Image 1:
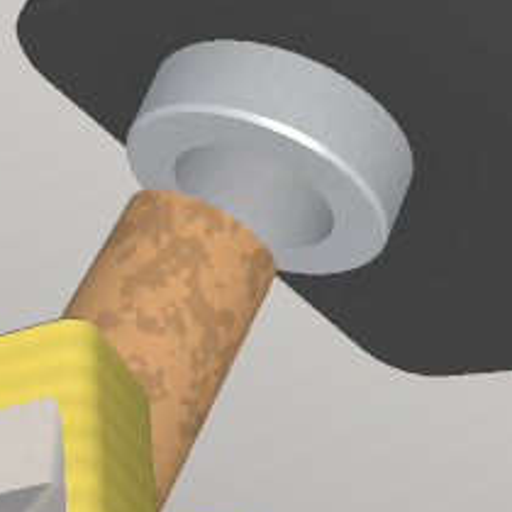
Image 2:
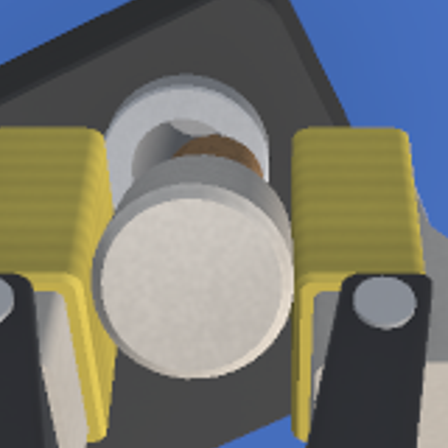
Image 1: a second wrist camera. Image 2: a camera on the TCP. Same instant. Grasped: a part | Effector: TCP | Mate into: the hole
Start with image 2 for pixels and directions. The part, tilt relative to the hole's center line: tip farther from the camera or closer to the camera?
farther
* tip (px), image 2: [214, 183]
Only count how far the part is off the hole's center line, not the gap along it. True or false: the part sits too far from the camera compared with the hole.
False
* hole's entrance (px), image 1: [253, 198]
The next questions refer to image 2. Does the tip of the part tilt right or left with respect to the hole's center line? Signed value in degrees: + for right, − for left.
1
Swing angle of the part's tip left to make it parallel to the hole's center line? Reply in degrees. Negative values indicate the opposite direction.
1
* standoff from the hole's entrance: 0.006 m
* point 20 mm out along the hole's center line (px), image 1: [145, 444]
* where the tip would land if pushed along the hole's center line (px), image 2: [216, 167]
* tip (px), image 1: [202, 239]
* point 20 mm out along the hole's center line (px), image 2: [171, 228]
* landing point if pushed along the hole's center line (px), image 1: [234, 166]
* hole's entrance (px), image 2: [183, 169]
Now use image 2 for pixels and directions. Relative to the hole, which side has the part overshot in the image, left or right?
Right
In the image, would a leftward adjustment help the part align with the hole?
Yes
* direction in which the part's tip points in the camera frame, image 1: [0.44, -0.85, 0.30]
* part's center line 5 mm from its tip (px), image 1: [169, 300]
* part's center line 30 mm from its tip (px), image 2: [197, 260]
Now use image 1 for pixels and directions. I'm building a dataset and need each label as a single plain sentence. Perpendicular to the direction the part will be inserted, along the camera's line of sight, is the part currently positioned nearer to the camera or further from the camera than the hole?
It is positioned nearer to the camera.
